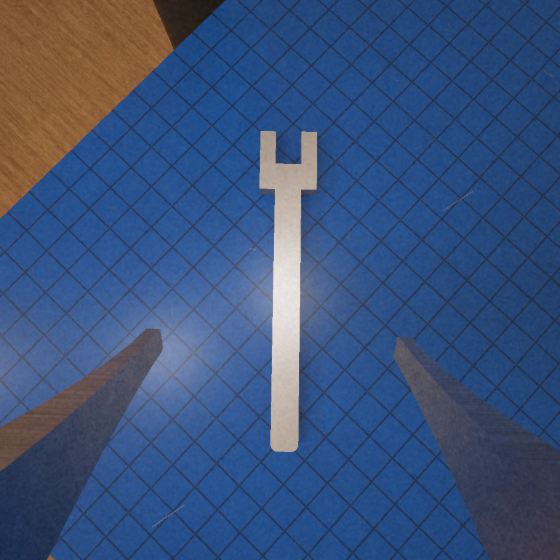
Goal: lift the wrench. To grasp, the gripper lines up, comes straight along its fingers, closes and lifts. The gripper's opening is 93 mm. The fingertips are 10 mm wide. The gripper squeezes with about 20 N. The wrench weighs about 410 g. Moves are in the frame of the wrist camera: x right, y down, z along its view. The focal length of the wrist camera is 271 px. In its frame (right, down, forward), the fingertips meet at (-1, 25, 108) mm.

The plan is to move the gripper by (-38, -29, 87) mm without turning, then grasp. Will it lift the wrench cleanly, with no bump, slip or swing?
No.

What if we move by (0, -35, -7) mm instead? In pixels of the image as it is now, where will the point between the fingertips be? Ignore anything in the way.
(278, 253)

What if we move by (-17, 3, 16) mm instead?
(242, 340)

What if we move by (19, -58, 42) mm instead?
(312, 219)

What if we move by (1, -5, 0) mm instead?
(281, 330)

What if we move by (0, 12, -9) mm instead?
(278, 381)
